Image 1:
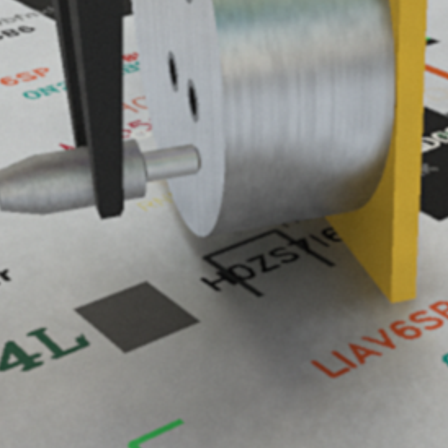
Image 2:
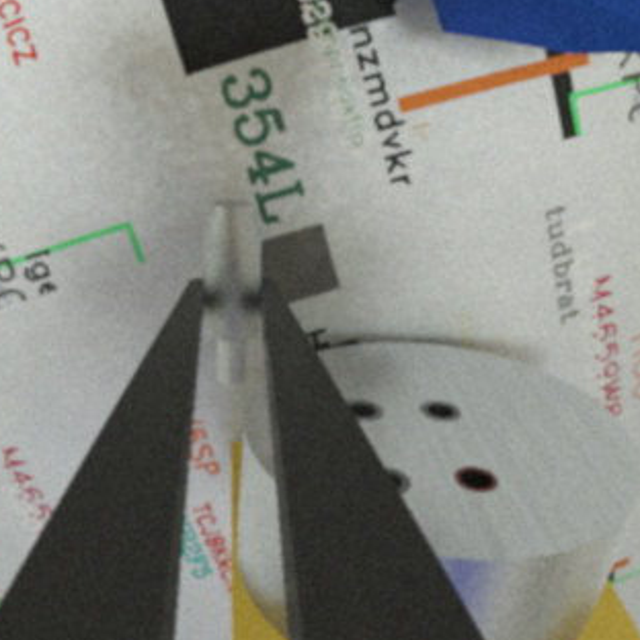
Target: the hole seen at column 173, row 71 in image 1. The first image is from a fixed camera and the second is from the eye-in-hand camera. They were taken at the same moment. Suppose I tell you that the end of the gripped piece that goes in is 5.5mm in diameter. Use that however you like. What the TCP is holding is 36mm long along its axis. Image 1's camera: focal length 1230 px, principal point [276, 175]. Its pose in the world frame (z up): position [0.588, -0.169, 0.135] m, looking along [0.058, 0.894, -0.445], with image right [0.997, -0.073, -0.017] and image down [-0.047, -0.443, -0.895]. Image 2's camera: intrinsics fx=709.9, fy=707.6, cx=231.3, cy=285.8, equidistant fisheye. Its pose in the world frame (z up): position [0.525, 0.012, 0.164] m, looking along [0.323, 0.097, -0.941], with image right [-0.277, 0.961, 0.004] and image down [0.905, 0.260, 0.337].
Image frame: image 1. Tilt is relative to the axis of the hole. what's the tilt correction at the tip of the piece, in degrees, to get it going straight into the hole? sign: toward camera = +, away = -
+2°

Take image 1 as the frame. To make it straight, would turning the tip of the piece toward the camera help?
Yes

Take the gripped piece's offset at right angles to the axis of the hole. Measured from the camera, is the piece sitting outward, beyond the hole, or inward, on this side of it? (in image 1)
Inward

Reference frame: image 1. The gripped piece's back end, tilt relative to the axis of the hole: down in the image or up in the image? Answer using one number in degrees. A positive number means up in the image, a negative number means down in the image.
-1

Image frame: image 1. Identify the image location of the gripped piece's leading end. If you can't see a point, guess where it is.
[198, 158]

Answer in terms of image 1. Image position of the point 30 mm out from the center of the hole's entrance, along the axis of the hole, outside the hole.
[30, 90]

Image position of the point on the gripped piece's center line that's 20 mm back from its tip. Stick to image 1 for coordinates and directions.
[88, 176]

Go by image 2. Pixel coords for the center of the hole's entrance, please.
[440, 410]

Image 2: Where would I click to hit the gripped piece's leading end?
[231, 381]

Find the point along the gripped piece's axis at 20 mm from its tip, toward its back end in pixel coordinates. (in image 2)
[231, 286]

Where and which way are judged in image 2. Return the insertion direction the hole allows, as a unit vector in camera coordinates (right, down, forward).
[-0.04, 0.94, 0.34]

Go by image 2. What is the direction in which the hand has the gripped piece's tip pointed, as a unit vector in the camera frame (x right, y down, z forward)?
[0.00, 0.94, 0.34]

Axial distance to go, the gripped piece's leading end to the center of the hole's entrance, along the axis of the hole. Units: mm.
5.9 mm

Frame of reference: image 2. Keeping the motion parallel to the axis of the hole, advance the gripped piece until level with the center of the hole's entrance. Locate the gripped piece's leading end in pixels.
[230, 407]

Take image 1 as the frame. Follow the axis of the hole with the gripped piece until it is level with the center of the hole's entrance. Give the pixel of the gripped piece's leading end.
[229, 153]

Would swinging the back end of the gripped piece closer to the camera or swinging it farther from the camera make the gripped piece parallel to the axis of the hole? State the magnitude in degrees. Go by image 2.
1° farther
